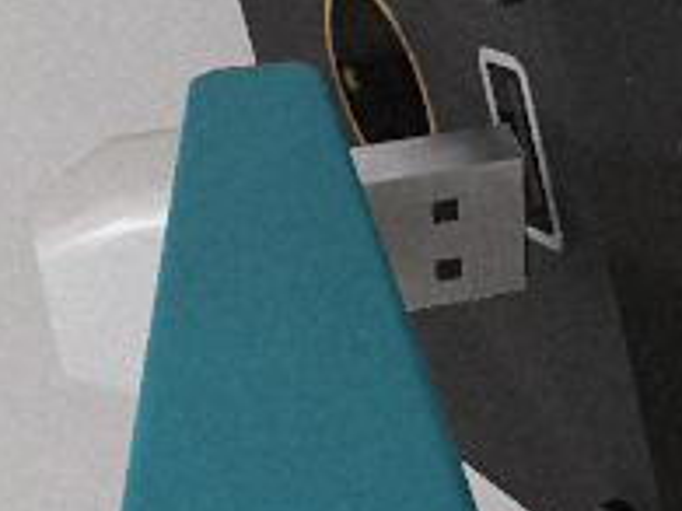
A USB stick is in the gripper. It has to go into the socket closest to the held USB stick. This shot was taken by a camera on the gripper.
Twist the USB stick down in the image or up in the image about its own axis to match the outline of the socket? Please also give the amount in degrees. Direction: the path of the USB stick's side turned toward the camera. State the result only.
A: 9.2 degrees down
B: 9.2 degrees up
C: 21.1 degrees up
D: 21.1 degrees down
C
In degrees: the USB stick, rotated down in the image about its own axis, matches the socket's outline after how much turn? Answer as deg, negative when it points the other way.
-21.1
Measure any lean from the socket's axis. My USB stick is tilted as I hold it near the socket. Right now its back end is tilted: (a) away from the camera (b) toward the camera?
a
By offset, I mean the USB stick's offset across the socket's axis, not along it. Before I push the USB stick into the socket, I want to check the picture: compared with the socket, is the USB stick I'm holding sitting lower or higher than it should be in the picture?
lower
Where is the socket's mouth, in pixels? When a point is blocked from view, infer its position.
x=520, y=148
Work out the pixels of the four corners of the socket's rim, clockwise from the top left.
x=485, y=59, x=519, y=71, x=556, y=238, x=522, y=222
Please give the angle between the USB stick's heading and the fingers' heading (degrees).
84.6 degrees
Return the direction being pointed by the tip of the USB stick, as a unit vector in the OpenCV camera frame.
[0.98, -0.17, 0.08]
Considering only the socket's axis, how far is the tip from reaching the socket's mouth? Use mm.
2.0 mm
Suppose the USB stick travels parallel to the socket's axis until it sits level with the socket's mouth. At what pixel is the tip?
x=544, y=196
